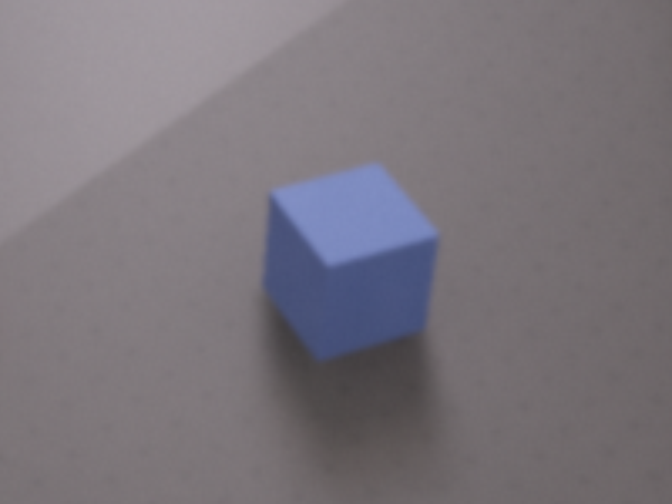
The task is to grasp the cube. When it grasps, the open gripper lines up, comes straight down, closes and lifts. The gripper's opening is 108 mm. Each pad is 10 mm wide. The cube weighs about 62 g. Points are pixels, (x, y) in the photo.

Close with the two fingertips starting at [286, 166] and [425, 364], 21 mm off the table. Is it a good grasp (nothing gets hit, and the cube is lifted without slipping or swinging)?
Yes.
